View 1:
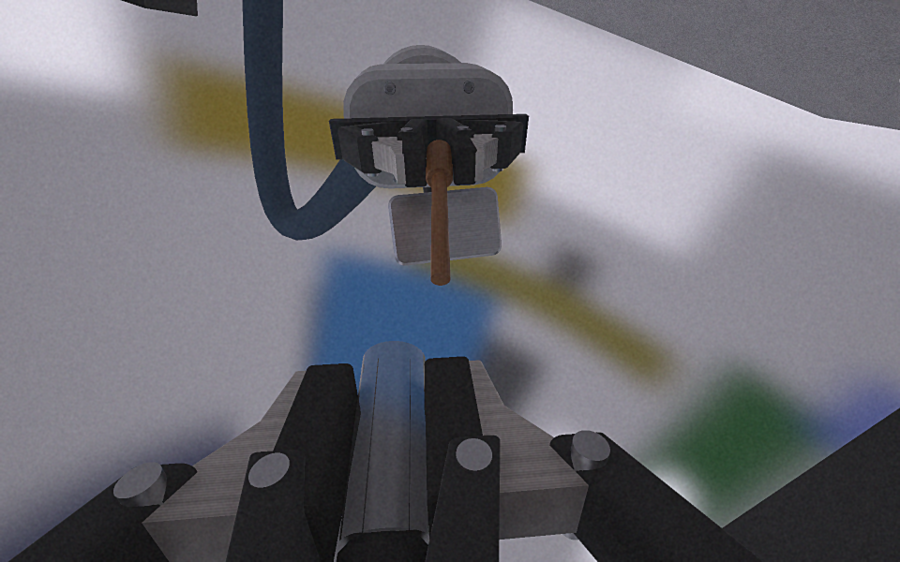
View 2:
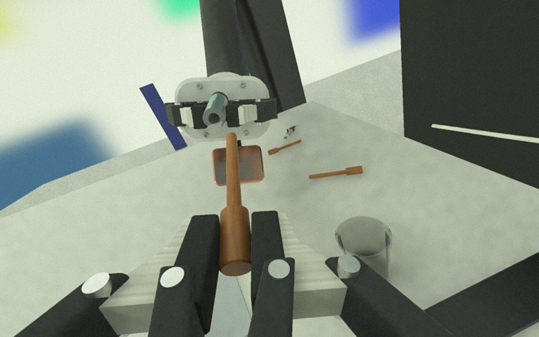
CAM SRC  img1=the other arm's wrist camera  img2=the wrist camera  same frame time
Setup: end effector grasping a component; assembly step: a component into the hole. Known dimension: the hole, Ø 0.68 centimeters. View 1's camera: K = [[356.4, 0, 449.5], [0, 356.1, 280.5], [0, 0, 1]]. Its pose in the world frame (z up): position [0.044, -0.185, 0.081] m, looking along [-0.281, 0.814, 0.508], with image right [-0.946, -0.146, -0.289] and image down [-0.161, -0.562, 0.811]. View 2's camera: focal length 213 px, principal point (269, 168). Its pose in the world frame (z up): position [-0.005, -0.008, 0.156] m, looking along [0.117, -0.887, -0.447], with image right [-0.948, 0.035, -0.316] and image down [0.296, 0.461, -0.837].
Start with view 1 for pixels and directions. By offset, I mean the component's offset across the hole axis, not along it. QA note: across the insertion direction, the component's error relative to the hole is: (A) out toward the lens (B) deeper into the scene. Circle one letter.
A

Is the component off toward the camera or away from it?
toward

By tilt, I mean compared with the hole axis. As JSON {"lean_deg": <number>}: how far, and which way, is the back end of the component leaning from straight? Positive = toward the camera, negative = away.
{"lean_deg": 8}

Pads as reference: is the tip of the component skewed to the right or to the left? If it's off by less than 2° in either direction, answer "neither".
left

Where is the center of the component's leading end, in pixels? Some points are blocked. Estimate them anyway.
(440, 279)

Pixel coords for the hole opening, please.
(394, 360)

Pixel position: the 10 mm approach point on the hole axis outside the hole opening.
(396, 324)

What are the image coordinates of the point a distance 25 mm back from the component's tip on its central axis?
(439, 217)

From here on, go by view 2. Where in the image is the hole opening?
(214, 118)

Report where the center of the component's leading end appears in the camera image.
(231, 136)

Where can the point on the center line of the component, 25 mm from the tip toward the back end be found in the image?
(232, 170)

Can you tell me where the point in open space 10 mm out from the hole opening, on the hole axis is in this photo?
(212, 125)

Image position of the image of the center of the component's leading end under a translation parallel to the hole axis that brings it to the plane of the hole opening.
(233, 118)

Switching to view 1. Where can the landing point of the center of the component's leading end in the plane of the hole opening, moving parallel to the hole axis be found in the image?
(447, 356)
